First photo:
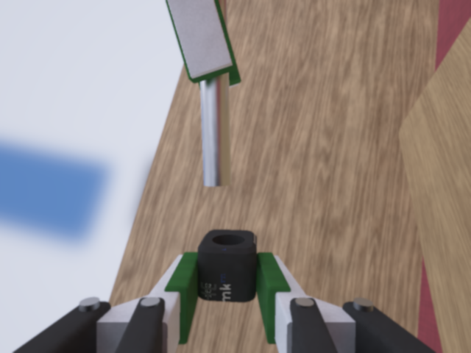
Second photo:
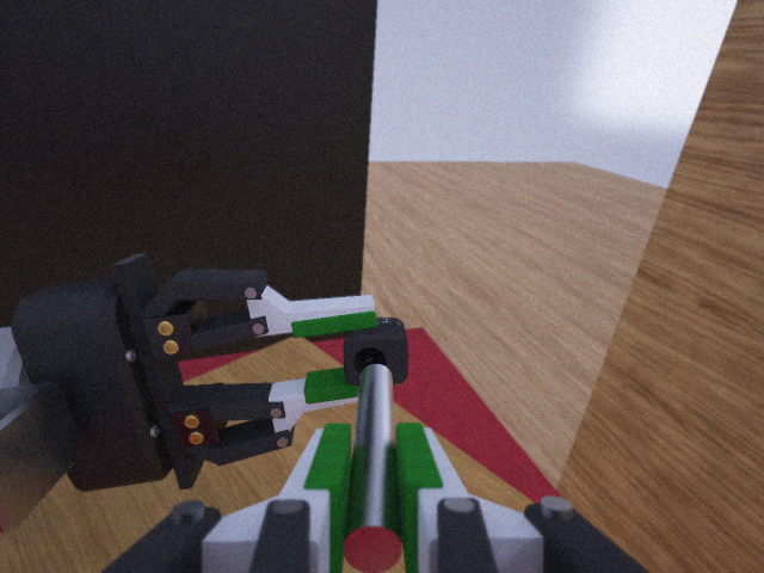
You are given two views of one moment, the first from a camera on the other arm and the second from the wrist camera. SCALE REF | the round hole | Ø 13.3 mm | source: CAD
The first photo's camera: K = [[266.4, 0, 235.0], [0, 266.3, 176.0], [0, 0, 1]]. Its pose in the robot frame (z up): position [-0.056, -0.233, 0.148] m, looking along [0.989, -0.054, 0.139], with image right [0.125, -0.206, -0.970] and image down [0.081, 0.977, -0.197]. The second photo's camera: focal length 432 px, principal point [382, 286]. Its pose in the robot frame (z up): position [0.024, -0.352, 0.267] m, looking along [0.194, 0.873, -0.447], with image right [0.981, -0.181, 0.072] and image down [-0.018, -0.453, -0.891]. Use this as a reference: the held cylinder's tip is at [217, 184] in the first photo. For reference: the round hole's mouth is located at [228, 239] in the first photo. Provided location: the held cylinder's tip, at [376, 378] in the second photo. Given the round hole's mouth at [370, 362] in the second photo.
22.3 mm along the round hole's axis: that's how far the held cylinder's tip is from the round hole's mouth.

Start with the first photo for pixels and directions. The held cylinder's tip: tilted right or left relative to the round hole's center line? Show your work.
Tip at [217, 184]
30 mm back along its center line: [215, 110]
If it were straight, that would be at [217, 110]
The difference has a component of 2.3 px left
At about 2.51 px/mm, that's 2.3 / 2.51 = 0.9 mm
Its back end leans asin(0.9 / 30) = 2° that way, so its tip points right
Answer: Right
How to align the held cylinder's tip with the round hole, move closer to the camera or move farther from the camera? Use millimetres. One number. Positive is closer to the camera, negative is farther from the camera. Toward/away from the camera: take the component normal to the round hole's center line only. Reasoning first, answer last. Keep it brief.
The first photo: tip at [217, 184], round hole at [228, 239]
The second photo: tip at [376, 378], round hole at [370, 362]
Let g be the gap along the axis, d the offset away from the first photo's camera, and s the offset to the right in the first photo
s ≈ -4.4 mm
In the first photo it looks 22.1 mm out along the axis: 0.95 g + 0.32 d + 0.01 s = 22.1
In the second photo it looks 2.3 mm across the axis (right is positive): 0.99 d + 0.16 s = 2.3
Solving: g = 22.3 mm, d = 3.0 mm
Answer: +3.0
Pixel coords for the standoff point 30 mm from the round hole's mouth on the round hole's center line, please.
[228, 166]
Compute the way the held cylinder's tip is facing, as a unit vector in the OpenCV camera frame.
[0.02, 0.99, 0.11]
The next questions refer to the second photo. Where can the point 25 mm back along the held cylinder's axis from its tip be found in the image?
[375, 417]
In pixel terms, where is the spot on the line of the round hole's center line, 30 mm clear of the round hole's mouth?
[369, 402]
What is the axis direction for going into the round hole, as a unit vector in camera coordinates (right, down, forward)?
[-0.02, -0.29, 0.96]
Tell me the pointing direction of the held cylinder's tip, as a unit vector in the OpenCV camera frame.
[0.00, -0.26, 0.97]
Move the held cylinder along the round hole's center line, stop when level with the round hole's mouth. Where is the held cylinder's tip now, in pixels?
[375, 351]
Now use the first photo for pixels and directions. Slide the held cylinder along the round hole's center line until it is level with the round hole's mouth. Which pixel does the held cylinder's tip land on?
[217, 237]
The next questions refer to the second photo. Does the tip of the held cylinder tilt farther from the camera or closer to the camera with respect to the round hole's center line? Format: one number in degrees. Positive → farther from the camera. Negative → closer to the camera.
+2
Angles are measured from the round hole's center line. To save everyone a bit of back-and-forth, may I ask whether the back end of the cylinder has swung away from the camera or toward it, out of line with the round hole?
Toward
